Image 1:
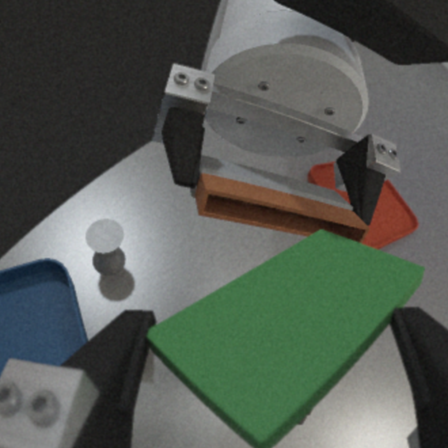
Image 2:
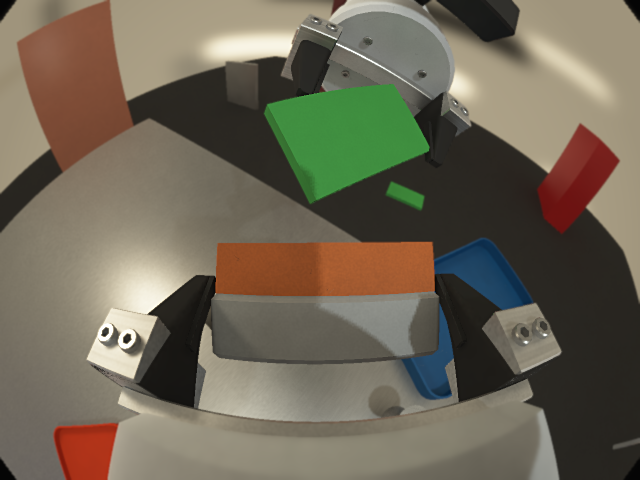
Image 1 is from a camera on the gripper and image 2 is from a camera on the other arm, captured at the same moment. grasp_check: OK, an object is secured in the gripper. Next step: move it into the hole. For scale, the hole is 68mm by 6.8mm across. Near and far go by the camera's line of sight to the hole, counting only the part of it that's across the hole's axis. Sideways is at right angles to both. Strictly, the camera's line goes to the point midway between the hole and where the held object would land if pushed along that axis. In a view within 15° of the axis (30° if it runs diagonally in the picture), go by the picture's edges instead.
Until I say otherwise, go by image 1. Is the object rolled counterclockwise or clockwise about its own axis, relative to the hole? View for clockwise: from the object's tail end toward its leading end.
counterclockwise
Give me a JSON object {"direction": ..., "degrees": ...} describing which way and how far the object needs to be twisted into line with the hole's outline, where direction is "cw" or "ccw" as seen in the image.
{"direction": "cw", "degrees": 21}
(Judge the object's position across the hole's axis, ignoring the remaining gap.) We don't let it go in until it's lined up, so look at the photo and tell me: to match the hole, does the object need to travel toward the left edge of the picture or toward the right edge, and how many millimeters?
Toward the right edge, 21.3 mm
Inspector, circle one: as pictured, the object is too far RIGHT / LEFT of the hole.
Left
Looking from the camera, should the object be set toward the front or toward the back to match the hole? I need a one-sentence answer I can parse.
It should be set toward the back.
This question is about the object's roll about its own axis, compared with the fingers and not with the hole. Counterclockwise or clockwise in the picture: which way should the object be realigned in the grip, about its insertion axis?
clockwise
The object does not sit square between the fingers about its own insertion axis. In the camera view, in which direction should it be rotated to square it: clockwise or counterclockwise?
Clockwise
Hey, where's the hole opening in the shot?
(293, 221)
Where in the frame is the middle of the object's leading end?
(249, 279)
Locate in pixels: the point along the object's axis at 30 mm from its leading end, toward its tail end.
(338, 326)
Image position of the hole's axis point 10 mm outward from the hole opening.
(303, 235)
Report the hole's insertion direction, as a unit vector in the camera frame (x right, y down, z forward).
[-0.28, -0.56, 0.78]
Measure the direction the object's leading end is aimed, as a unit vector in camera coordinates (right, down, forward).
[-0.73, -0.33, 0.60]
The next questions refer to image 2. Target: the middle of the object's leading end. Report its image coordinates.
(382, 171)
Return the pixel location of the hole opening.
(326, 245)
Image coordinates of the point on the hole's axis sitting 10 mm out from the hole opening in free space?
(325, 215)
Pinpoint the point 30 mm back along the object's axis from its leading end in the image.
(347, 108)
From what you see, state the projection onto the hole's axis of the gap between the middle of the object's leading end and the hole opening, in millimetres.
30.9 mm
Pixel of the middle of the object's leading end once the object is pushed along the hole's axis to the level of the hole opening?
(388, 247)
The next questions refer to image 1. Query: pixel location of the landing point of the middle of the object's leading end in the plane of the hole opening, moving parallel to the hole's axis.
(230, 226)
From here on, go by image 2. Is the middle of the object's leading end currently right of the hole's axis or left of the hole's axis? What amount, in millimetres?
right, 21.6 mm
